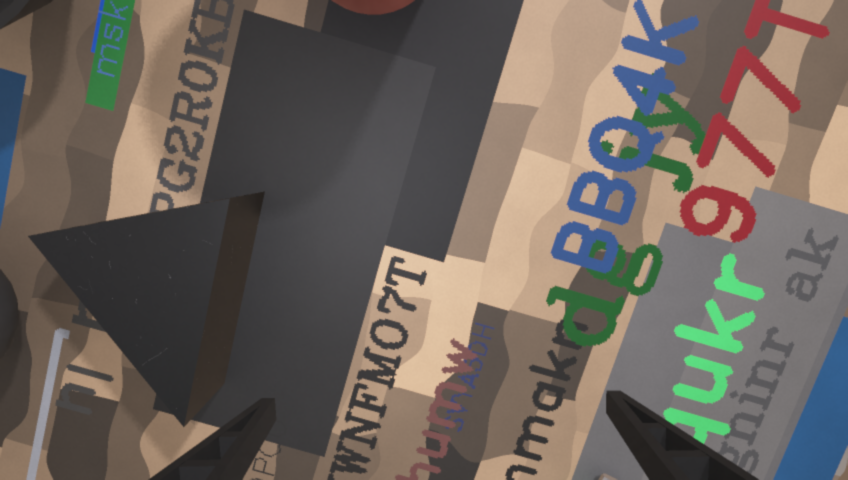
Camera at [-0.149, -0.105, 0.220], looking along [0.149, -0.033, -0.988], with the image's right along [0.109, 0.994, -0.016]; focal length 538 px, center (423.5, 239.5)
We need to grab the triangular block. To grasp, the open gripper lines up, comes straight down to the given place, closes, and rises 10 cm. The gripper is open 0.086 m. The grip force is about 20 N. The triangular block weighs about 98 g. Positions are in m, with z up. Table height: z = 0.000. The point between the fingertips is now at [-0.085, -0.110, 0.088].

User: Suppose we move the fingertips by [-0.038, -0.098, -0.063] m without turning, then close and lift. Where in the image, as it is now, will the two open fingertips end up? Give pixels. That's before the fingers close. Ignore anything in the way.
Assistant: [50, 259] and [279, 252]

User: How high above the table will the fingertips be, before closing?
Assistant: 0.025 m

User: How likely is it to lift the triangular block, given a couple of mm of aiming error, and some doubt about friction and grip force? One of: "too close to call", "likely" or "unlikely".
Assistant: likely
